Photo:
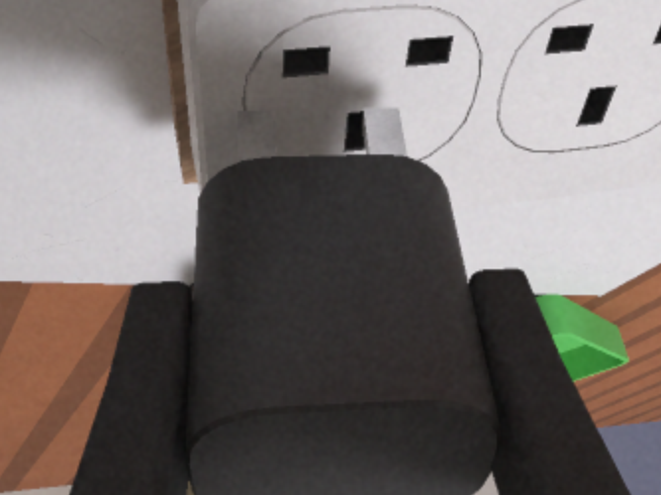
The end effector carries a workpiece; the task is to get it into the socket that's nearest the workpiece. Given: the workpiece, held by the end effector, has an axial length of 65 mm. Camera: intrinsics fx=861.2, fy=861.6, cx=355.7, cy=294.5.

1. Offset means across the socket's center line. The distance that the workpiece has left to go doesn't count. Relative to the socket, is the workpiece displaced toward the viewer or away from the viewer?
Away from the viewer
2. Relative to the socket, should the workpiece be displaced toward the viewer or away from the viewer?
Toward the viewer
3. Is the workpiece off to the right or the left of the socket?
It's off to the left.
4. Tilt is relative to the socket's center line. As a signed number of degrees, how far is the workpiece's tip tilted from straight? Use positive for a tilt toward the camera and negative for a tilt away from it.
-6°
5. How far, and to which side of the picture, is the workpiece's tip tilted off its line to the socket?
8° to the right
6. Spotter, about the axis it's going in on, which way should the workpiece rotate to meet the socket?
Clockwise
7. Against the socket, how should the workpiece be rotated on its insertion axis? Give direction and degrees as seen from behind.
Clockwise 2°
